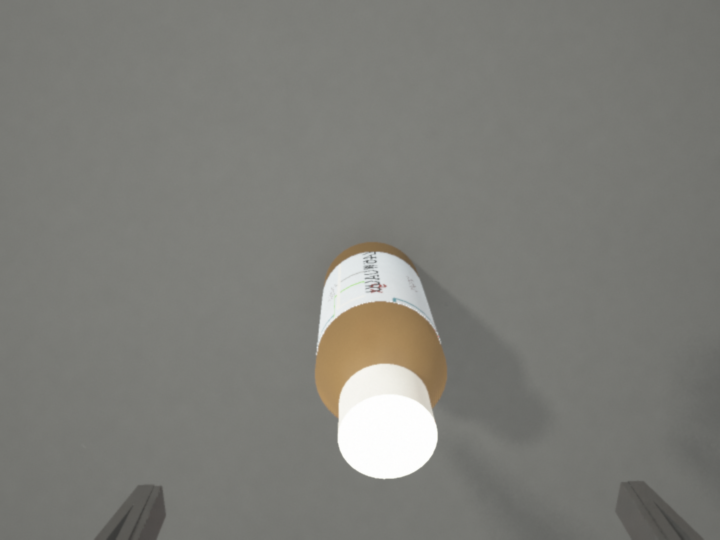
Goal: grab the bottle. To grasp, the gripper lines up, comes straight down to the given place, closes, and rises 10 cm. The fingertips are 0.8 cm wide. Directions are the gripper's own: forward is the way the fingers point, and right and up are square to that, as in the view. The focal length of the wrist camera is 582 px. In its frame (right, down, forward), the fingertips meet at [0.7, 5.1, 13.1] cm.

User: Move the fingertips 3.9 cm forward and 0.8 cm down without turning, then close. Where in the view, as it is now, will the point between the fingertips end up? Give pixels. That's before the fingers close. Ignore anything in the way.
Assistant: [383, 425]

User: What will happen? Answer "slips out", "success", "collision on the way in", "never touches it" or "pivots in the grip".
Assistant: success

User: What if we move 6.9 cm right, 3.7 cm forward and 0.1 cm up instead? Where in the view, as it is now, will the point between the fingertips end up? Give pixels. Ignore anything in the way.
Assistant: [623, 401]

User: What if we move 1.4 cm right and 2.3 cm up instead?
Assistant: [463, 411]

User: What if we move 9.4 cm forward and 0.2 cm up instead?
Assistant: [374, 315]

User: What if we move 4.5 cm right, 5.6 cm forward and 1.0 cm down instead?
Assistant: [519, 400]

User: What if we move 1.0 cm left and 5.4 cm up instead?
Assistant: [347, 272]
